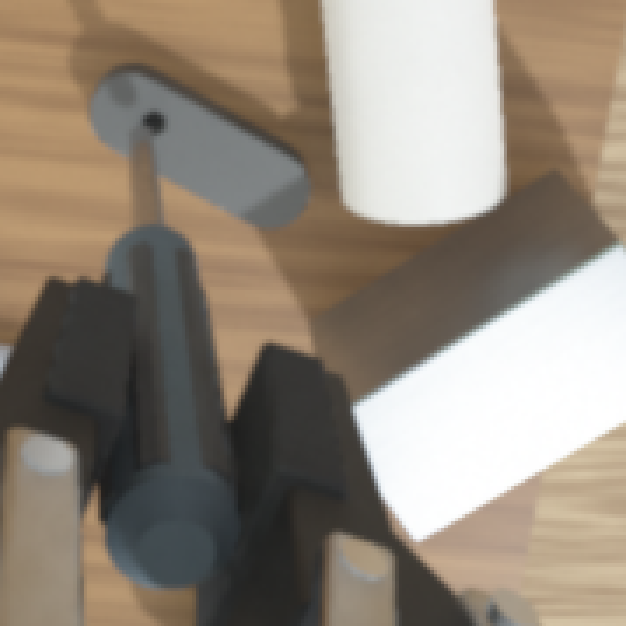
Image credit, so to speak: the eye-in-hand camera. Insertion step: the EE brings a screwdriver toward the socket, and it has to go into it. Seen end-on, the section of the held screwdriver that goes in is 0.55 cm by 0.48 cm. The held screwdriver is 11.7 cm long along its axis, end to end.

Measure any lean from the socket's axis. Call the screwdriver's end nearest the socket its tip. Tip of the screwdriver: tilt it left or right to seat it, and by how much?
Right by 6°

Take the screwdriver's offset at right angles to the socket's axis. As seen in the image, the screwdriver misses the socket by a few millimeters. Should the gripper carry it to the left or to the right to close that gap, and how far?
To the right, 2 mm

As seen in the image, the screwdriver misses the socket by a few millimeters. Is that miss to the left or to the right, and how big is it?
To the left, 2 mm

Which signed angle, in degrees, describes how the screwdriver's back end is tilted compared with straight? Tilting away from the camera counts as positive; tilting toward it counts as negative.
+2°
